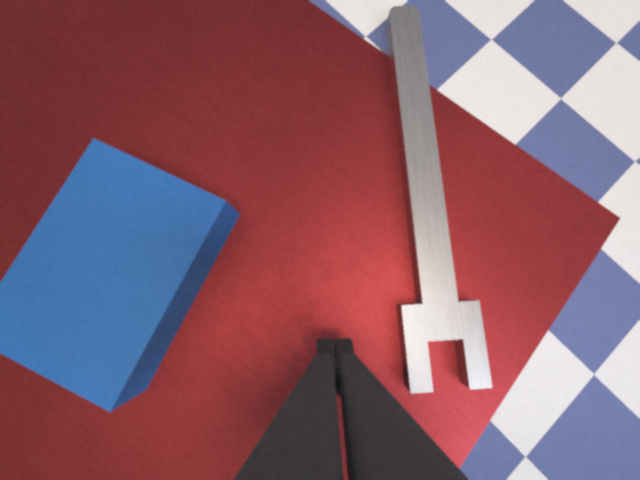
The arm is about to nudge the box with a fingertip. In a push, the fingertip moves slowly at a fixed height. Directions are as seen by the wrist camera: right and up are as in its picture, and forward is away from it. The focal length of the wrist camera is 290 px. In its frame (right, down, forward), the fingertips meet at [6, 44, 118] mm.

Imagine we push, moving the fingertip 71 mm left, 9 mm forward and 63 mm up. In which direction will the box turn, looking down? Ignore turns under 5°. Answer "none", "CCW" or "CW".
CCW

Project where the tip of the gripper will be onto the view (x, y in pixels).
[172, 198]
